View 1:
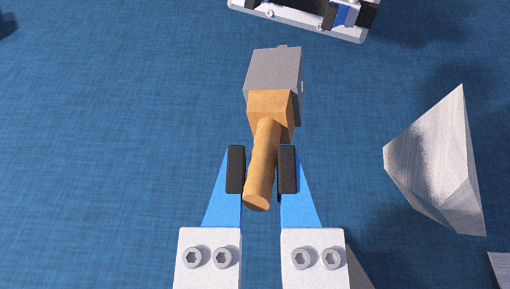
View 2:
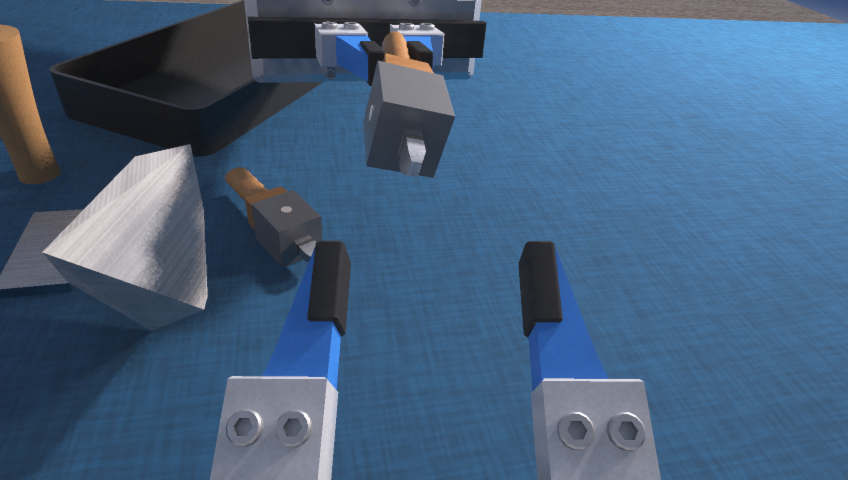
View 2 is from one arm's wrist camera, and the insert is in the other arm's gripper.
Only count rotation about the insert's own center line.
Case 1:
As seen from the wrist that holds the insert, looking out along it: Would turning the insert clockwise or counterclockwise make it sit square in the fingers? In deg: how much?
clockwise, 10°

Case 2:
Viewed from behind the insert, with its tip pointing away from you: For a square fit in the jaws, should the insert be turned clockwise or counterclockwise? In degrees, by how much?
clockwise, 10°
